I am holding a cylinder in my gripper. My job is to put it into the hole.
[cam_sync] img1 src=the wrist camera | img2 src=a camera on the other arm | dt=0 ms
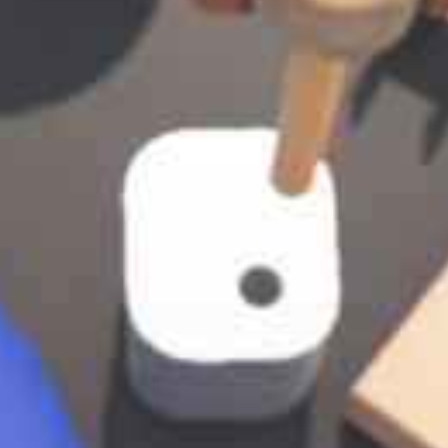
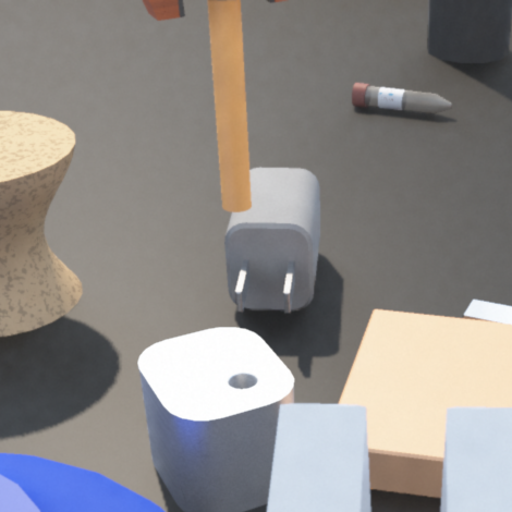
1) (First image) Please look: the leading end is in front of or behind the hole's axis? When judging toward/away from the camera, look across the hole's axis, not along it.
in front
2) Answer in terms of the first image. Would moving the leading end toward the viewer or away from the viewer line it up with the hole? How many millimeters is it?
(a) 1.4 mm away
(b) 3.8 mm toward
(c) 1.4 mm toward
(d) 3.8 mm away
d
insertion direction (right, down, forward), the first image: [-0.05, 0.30, 0.95]
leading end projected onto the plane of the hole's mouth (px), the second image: x=249, y=390
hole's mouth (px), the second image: x=242, y=380
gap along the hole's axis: 41.4 mm
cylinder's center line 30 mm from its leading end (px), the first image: x=324, y=36
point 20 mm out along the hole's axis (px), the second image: x=236, y=298
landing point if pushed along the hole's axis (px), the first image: x=261, y=312
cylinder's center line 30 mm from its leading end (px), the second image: x=226, y=40
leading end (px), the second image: x=237, y=206
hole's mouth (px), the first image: x=260, y=286
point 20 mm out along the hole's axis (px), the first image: x=273, y=225
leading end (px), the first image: x=291, y=177
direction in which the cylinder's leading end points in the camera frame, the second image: [-0.02, 0.81, 0.58]
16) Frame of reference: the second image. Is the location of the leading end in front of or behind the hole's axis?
in front
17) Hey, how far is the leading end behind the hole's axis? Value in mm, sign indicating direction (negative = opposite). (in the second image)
-3.7
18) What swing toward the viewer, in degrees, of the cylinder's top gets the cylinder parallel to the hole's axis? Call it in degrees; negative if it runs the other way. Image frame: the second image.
0.1
